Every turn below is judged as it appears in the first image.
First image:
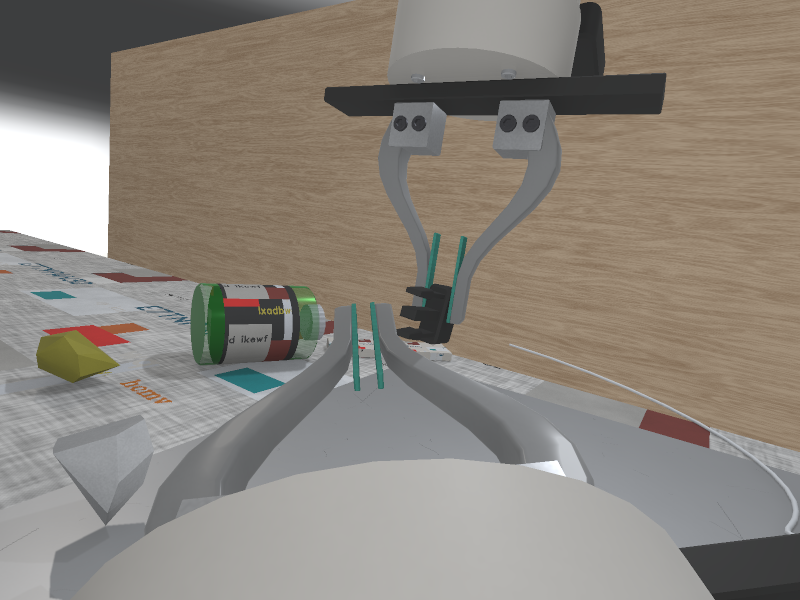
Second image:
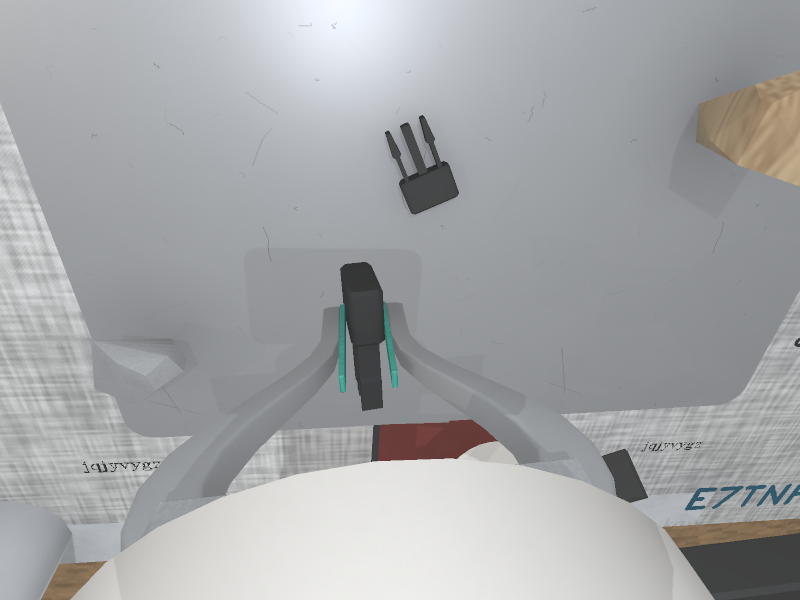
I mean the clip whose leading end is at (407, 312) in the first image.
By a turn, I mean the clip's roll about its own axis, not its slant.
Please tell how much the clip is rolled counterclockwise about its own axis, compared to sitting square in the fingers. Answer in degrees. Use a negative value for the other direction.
-6
